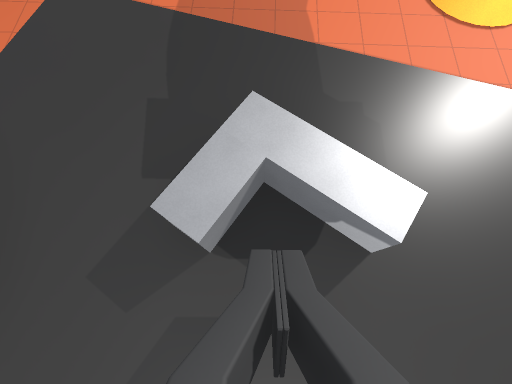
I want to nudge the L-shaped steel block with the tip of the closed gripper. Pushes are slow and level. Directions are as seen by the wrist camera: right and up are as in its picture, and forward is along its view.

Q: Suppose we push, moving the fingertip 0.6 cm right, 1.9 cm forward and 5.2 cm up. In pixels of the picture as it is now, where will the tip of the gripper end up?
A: (286, 145)

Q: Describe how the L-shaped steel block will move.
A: It slides, and turns counterclockwise by about 25° (seen from above).

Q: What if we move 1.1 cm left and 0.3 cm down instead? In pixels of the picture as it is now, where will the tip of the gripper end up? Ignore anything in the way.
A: (245, 279)

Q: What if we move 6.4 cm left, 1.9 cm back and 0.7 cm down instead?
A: (73, 311)

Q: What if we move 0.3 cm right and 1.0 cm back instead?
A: (286, 281)
